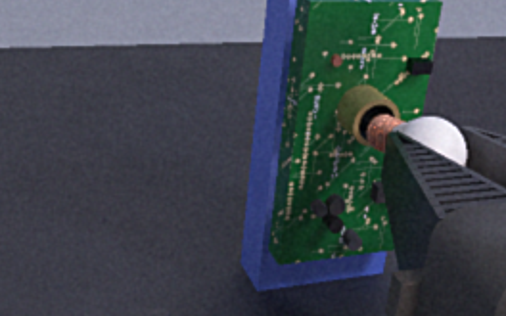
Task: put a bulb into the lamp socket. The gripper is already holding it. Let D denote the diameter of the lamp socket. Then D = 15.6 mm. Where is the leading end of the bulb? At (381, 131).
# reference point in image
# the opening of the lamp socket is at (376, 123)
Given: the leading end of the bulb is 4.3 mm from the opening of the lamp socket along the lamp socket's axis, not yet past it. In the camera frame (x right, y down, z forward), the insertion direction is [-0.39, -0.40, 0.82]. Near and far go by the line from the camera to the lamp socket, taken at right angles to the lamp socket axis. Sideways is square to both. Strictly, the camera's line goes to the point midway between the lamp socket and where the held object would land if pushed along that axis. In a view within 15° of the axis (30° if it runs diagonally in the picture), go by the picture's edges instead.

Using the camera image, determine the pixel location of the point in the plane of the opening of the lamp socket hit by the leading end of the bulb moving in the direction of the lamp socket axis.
(376, 127)

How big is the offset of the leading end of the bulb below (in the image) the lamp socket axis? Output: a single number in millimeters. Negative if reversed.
1.3

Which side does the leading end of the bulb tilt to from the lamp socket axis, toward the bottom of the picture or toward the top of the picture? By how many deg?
10 deg down

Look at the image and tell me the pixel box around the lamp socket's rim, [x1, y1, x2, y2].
[358, 104, 394, 141]

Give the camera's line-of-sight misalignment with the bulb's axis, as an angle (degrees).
38

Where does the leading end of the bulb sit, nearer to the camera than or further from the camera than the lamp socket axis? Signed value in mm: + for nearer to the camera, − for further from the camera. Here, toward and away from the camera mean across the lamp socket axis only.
-1.0
